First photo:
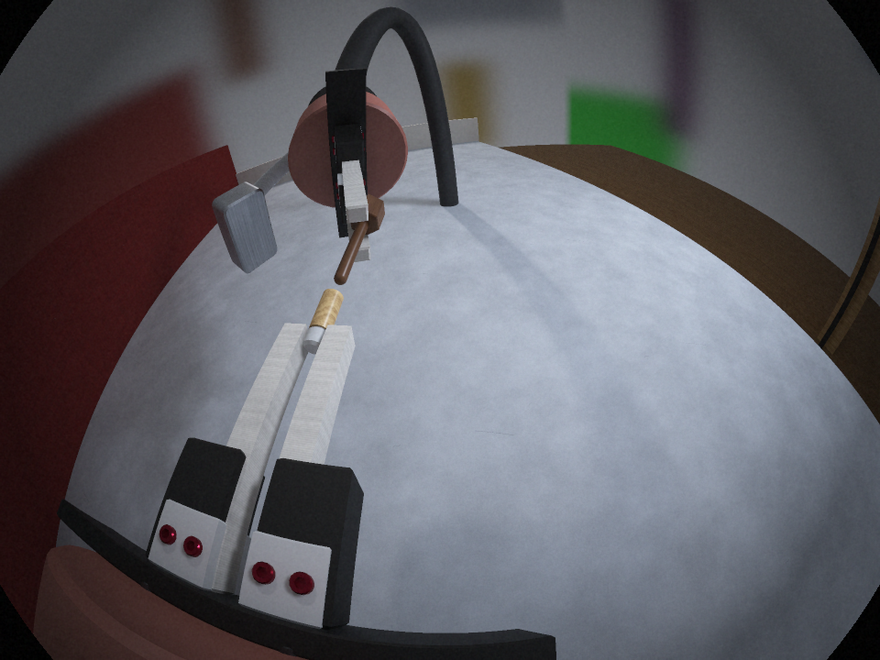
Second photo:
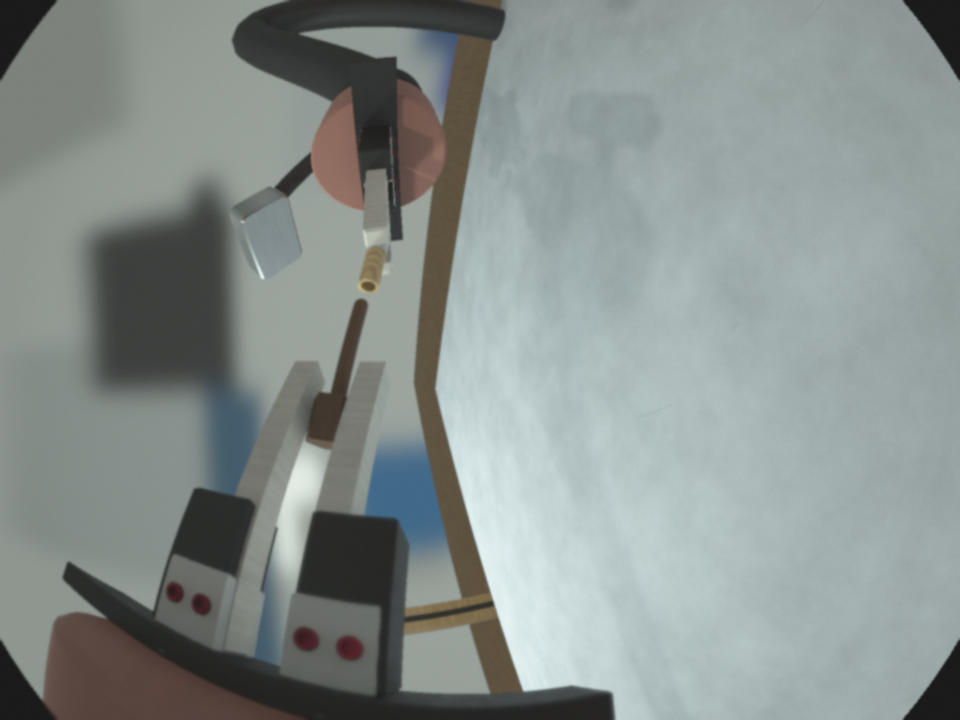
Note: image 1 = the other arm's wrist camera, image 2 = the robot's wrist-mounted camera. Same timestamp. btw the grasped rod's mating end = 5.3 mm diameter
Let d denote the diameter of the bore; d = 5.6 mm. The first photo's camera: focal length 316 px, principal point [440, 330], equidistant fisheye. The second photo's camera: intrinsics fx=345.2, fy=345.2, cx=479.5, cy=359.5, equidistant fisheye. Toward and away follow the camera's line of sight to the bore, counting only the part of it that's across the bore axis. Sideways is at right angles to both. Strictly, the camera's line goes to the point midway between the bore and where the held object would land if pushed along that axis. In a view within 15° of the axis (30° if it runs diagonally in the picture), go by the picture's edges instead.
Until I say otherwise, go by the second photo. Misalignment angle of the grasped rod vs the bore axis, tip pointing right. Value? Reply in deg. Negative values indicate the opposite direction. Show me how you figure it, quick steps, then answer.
Tip at [362, 300]
50 mm back along its center line: [329, 440]
If it were straight, that would be at [338, 440]
The difference has a component of 8.4 px left
At about 3.41 px/mm, that's 8.4 / 3.41 = 2.5 mm
Its back end leans asin(2.5 / 50) = 3° that way, so its tip points right
Answer: 3
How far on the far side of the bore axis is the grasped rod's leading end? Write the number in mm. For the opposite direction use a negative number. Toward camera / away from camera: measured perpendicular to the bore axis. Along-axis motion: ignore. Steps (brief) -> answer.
The second photo: tip at [362, 300], bore at [368, 286]
The first photo: tip at [338, 283], bore at [333, 296]
Let g be the gap along the axis, d the offset away from the second photo's camera, and s the offset to the right in the second photo
s ≈ -0.9 mm
In the second photo it looks 5.0 mm out along the axis: 0.78 g + 0.63 d = 5.0
In the first photo it looks 0.0 mm across the axis (right is positive): 0.7 d + 0.71 s = 0.0
Solving: g = 5.7 mm, d = 0.9 mm
Answer: 0.9
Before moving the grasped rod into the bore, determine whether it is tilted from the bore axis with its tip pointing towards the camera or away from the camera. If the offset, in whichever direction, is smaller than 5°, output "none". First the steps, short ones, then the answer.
If it were straight, the grasped rod would be seen about 53° from end-on
It's seen about 55° from end-on
Its back end leans 55 - 53 = 2° away from the camera, so its tip points towards the camera
Answer: none
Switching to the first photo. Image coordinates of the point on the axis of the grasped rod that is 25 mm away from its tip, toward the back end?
[356, 240]
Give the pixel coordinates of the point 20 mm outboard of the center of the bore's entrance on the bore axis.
[348, 261]
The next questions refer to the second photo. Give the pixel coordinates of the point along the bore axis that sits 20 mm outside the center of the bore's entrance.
[358, 333]
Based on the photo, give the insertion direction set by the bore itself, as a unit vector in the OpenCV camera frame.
[-0.01, -0.88, 0.48]
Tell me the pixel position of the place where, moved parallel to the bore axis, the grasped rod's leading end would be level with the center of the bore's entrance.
[365, 287]
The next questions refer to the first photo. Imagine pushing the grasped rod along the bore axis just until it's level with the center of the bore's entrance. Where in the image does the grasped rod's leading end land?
[334, 294]
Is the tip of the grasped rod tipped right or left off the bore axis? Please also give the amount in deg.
1° right
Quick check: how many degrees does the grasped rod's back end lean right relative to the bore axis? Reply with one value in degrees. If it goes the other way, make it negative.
-1
